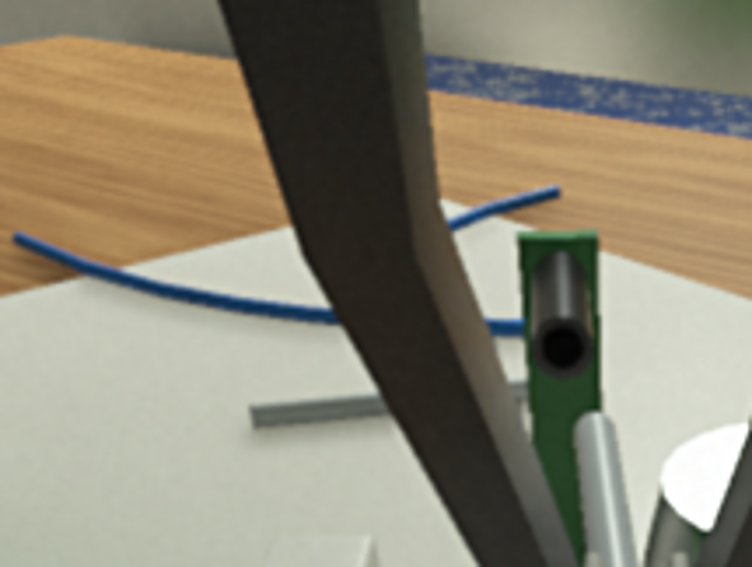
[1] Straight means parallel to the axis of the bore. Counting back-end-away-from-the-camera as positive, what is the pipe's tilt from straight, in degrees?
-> 3 degrees
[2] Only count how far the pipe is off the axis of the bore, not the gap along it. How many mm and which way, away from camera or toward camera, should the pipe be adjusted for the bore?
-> 6 mm toward the camera.
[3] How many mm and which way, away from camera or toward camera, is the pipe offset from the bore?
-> 6 mm away from the camera.
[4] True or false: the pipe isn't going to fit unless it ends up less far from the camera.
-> True
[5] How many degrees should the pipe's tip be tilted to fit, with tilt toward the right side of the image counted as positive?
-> 2°
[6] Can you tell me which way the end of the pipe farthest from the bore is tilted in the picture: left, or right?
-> Right
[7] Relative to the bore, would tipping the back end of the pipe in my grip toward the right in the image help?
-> No
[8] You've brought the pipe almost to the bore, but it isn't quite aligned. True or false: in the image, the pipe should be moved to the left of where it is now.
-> True
